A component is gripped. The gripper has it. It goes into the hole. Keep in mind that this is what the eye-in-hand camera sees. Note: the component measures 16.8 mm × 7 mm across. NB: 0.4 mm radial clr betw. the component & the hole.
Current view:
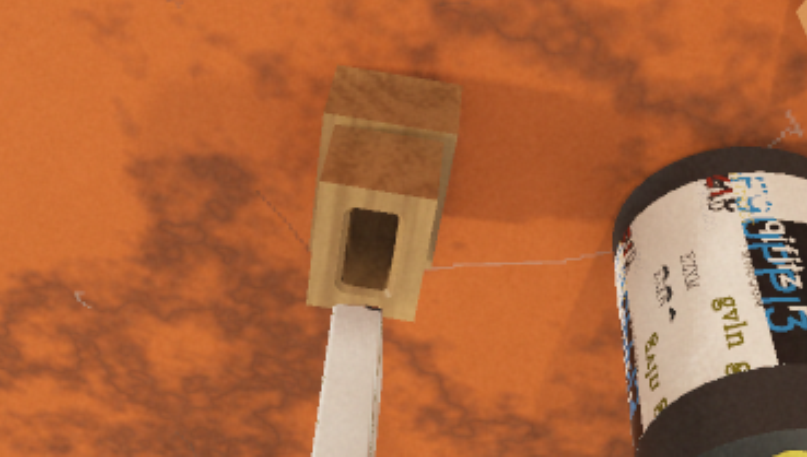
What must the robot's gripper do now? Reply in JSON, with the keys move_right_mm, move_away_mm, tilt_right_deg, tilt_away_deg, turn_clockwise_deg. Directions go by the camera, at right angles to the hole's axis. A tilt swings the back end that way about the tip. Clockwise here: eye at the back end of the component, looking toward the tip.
{"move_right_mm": -0.7, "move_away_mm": -1.2, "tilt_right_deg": -3, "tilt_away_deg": -7, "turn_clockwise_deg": 6}
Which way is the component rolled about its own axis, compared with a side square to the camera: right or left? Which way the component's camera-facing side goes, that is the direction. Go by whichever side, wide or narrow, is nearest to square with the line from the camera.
left
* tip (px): (359, 335)
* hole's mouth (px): (368, 254)
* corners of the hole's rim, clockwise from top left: (350, 211), (399, 219), (386, 296), (339, 288)
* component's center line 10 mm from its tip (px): (351, 405)
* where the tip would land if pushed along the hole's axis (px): (372, 260)
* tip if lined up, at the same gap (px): (355, 329)
